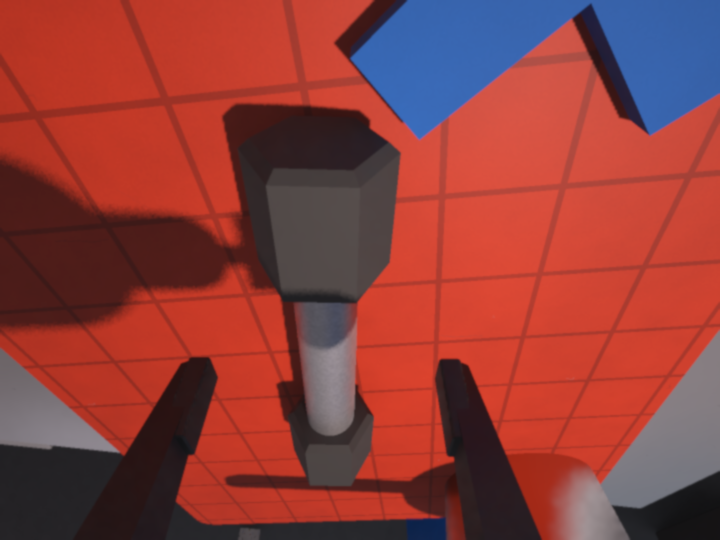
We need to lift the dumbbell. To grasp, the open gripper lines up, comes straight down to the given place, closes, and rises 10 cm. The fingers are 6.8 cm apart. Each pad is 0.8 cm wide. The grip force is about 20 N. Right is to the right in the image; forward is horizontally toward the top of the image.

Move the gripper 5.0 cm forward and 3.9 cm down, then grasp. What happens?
It swings in the fingers, since they grip too far from its center of mass.

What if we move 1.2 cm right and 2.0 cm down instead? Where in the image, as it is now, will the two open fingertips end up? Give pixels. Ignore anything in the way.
(266, 317) and (464, 319)

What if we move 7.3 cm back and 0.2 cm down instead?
(257, 461) and (414, 462)

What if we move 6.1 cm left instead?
(15, 366) and (236, 368)

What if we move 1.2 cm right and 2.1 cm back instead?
(264, 403) and (463, 404)

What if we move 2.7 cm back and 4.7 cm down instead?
(259, 312) and (413, 313)

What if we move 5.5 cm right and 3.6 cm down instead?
(388, 286) and (570, 287)

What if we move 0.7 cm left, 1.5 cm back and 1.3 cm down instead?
(215, 359) and (406, 361)
